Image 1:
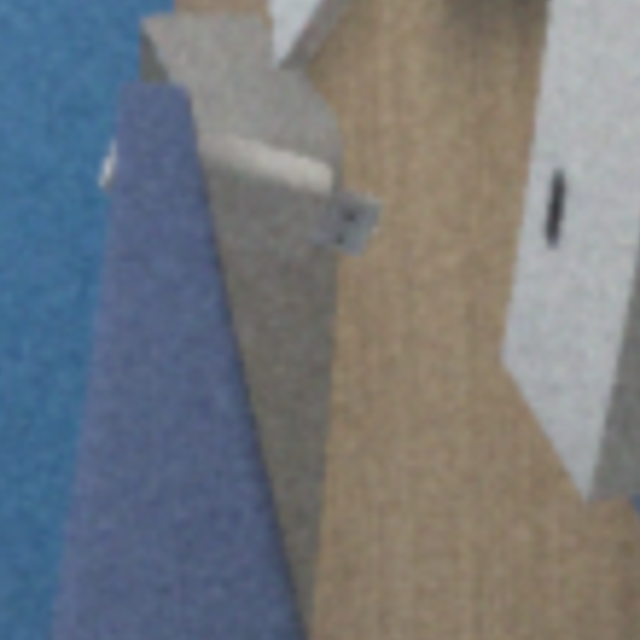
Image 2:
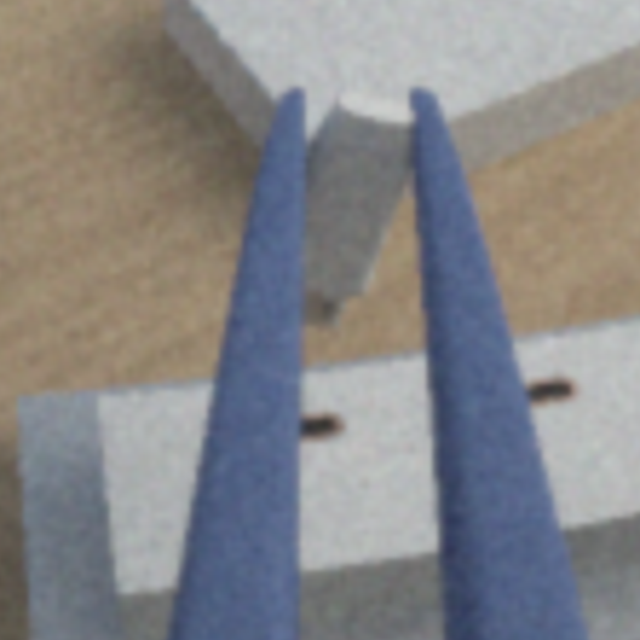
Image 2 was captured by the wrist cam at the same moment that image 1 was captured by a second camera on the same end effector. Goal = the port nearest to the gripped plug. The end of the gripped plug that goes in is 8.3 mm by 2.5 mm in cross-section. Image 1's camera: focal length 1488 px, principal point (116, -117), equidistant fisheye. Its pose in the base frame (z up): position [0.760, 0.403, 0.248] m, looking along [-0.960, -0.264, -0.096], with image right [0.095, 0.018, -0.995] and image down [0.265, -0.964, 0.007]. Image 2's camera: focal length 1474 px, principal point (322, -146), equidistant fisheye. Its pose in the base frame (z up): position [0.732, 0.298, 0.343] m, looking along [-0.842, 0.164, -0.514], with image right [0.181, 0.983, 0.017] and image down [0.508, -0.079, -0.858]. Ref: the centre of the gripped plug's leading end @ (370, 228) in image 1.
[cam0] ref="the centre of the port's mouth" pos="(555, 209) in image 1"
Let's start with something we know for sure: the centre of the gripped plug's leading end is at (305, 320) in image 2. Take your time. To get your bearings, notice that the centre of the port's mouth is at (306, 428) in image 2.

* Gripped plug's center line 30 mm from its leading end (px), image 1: (125, 157)
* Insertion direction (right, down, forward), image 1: [1.00, -0.01, 0.10]
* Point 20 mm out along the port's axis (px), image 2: (307, 333)
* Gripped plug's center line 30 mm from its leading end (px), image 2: (373, 118)
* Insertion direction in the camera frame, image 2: [-0.02, 0.86, 0.51]
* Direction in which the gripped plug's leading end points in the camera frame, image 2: [-0.26, 0.91, 0.32]
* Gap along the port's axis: 23.5 mm
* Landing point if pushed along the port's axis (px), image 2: (303, 433)
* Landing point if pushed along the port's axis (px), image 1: (557, 216)
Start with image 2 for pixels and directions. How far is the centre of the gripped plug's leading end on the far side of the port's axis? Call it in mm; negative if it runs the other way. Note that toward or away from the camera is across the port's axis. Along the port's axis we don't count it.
-0.8
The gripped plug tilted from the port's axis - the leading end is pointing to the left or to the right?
Left
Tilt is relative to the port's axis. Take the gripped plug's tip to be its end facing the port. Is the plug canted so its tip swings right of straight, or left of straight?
Left
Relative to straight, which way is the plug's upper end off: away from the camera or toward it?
Its upper end is off away from the camera.
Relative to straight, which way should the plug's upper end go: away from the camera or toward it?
Its upper end should go toward the camera.
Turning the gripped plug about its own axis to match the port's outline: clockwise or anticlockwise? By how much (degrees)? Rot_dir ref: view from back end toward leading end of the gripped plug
Unclear from this view: probably between 2° anticlockwise and 30° anticlockwise. I'd look again from closer, or from another side.
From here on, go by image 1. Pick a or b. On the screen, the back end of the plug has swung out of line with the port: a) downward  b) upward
b
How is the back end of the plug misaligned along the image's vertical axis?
Tilted up
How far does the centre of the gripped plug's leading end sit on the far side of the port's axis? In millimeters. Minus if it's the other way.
-0.5
